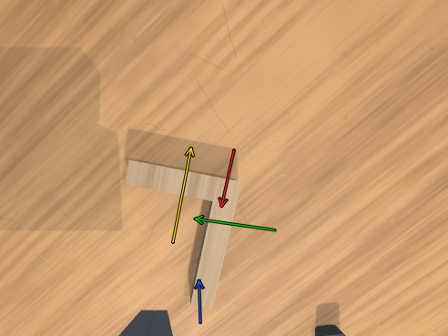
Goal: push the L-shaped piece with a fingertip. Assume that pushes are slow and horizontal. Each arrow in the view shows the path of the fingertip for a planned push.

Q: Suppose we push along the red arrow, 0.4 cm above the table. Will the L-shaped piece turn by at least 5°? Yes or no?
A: Yes

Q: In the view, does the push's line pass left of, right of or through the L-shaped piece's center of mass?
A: Right of it

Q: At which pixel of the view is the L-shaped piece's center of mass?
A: (197, 219)

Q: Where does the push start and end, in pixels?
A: From (234, 150) to (221, 206)
